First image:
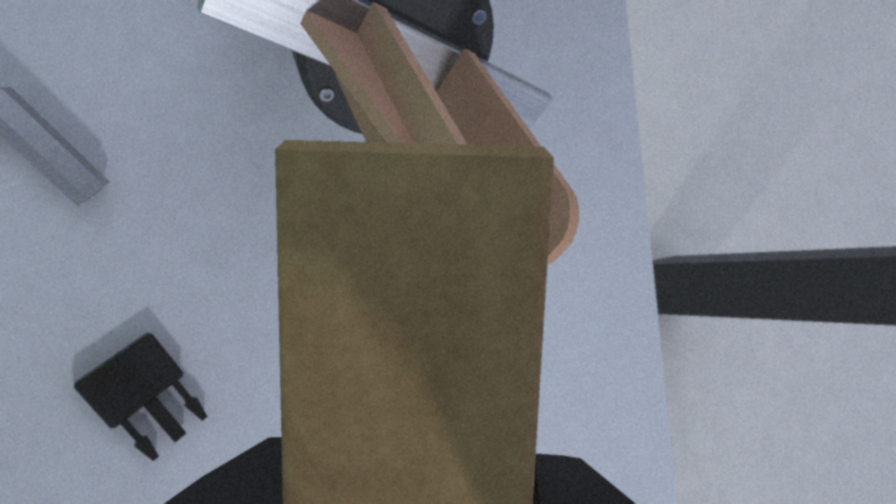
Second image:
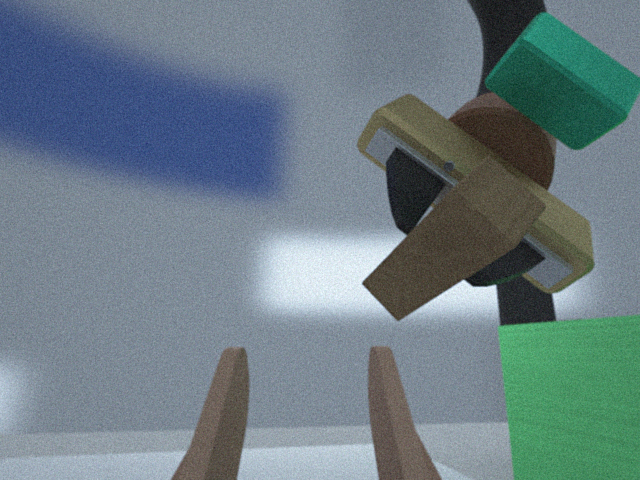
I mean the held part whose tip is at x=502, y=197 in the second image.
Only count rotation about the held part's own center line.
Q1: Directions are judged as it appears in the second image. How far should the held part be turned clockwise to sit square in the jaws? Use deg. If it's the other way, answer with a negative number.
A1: -7
